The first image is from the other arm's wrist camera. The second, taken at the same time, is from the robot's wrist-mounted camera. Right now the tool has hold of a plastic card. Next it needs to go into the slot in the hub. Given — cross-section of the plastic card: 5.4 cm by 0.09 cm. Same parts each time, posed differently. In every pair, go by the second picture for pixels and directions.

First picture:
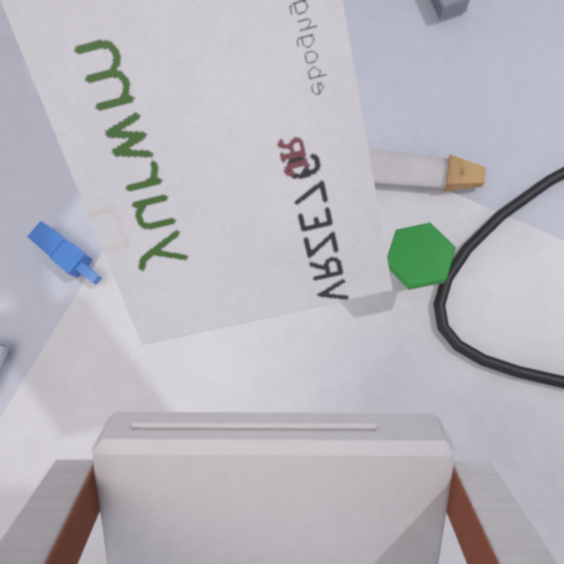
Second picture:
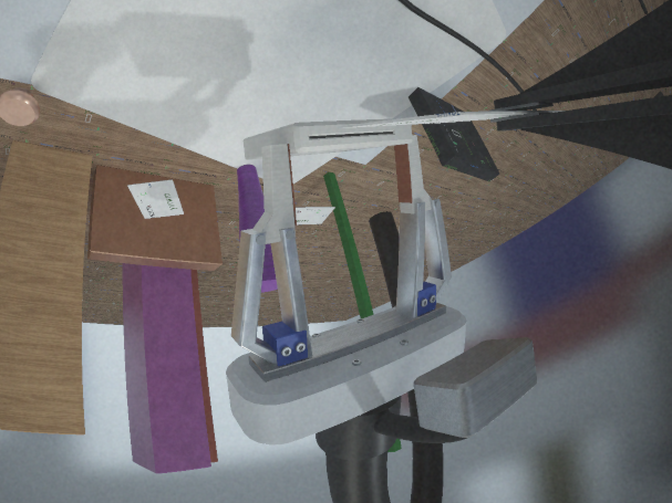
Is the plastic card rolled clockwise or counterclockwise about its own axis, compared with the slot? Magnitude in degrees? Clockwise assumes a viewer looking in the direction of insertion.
0°
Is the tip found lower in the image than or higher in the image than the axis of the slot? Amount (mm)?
Higher, 1.6 mm
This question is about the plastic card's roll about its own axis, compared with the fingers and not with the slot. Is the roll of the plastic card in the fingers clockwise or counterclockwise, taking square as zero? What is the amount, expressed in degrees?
Clockwise, 1°
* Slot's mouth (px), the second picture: (355, 134)
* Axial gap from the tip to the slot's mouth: 25.9 mm

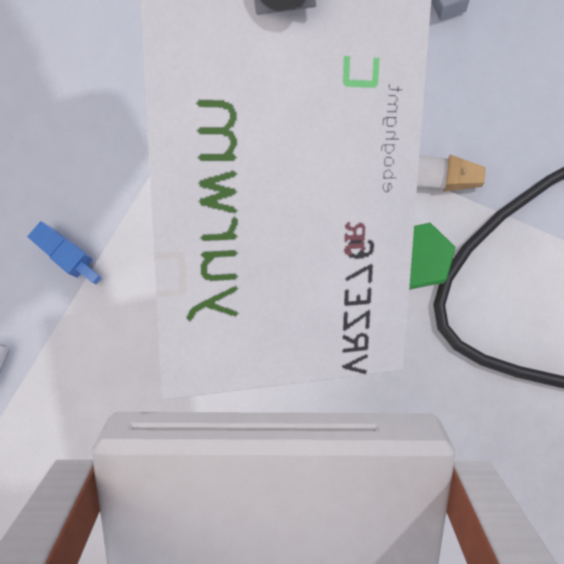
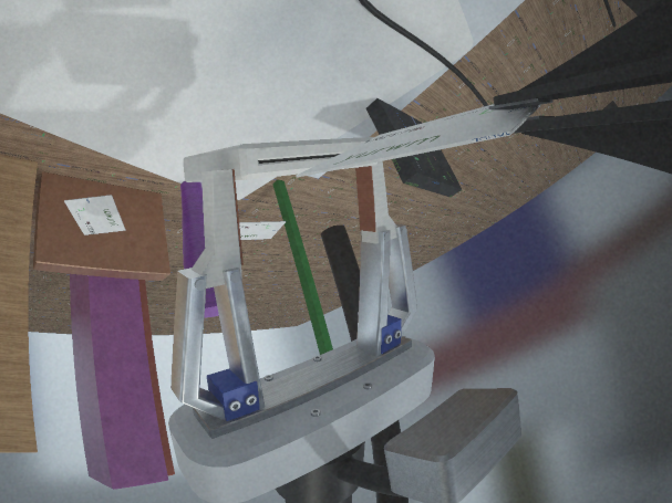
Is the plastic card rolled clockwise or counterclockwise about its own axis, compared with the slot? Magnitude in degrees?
Counterclockwise, 15°
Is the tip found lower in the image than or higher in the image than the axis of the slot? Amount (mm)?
0.0 mm
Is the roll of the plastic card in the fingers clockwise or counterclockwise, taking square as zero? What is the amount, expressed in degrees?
Counterclockwise, 15°
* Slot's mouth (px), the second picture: (313, 157)
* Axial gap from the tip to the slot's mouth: 11.1 mm

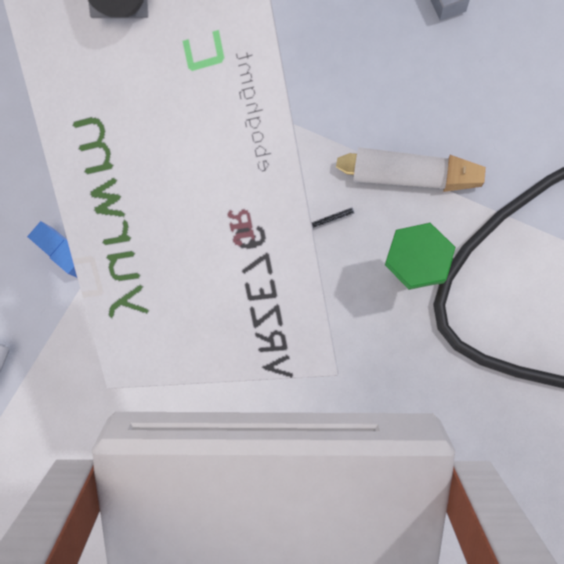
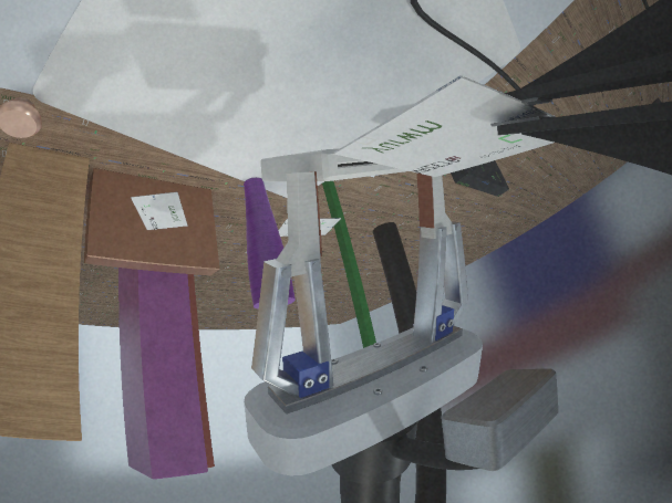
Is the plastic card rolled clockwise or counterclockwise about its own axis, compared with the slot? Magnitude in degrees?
Clockwise, 17°
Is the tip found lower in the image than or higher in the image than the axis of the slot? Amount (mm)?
Lower, 2.1 mm
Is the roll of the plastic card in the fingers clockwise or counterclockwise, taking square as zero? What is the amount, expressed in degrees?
Clockwise, 16°
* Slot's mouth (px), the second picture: (383, 161)
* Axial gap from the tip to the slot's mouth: 12.6 mm

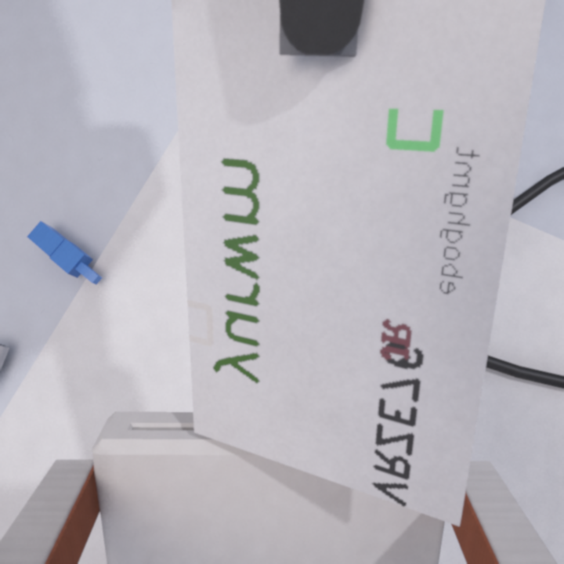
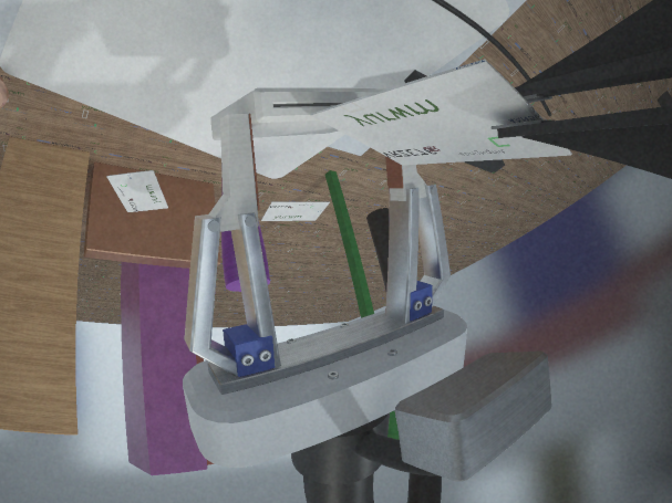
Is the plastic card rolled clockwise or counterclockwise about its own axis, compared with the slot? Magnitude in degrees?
Clockwise, 27°
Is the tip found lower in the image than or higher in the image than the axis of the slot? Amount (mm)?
Lower, 18.7 mm
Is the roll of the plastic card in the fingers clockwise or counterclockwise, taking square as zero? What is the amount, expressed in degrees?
Clockwise, 27°
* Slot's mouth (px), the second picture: (331, 104)
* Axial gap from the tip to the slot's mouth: 2.2 mm
